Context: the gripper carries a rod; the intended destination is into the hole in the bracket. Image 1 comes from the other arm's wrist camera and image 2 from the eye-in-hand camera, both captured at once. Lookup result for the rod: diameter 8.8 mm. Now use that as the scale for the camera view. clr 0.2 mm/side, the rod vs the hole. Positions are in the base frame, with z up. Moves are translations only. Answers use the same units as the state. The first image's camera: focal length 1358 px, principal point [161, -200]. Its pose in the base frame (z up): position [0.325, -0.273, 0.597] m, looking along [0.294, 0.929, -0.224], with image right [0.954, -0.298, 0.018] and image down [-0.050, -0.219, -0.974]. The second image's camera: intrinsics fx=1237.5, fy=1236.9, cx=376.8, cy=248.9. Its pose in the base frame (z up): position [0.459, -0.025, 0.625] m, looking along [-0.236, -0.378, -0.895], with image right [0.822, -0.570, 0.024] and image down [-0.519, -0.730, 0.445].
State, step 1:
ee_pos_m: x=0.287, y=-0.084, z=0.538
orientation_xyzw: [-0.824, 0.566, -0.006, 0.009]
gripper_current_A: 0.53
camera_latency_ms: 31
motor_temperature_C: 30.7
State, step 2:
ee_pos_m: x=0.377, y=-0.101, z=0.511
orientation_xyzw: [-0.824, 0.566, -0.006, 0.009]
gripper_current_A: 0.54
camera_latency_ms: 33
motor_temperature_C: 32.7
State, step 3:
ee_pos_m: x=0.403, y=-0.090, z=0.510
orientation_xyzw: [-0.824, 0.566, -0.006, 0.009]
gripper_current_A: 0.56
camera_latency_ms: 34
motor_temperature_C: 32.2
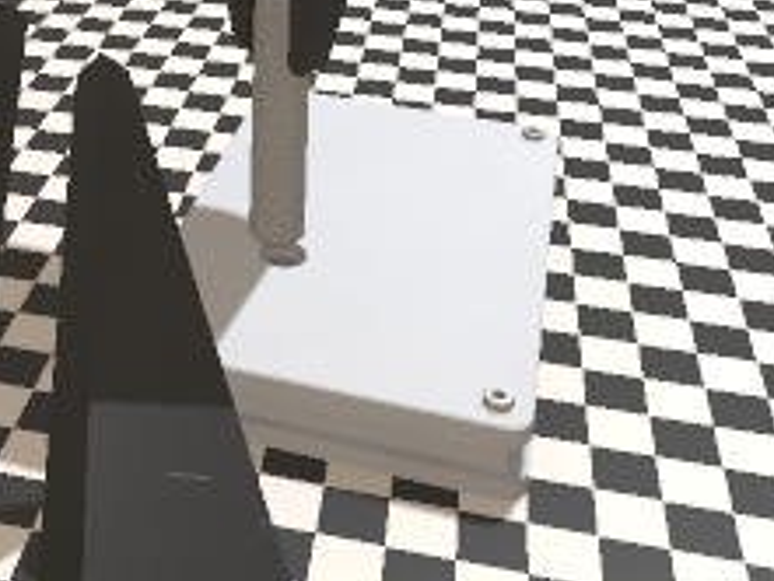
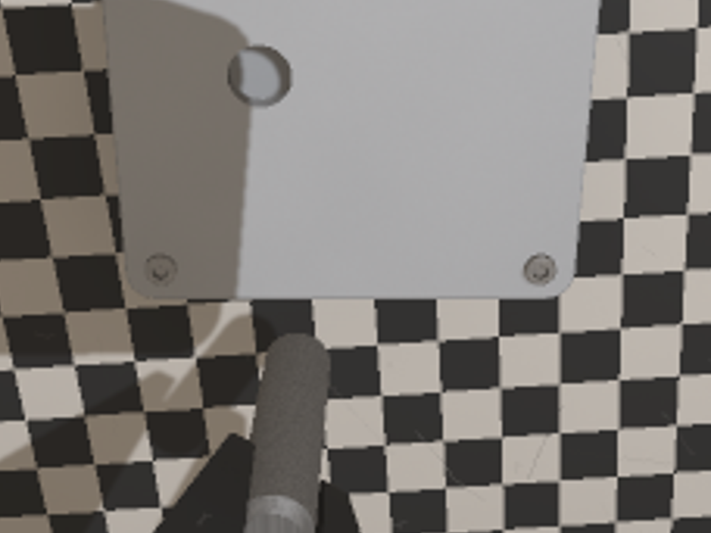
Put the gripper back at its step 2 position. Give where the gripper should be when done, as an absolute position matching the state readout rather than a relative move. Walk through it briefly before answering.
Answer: Now at x=0.403, y=-0.090, z=0.510
Move by x=-0.026, y=-0.011, z=0.001
x: 0.403 - 0.026 = 0.377
y: -0.090 - 0.011 = -0.101
z: 0.510 + 0.001 = 0.511
=> x=0.377, y=-0.101, z=0.511

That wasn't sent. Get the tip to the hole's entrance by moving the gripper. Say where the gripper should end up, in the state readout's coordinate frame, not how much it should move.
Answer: x=0.417, y=-0.060, z=0.488
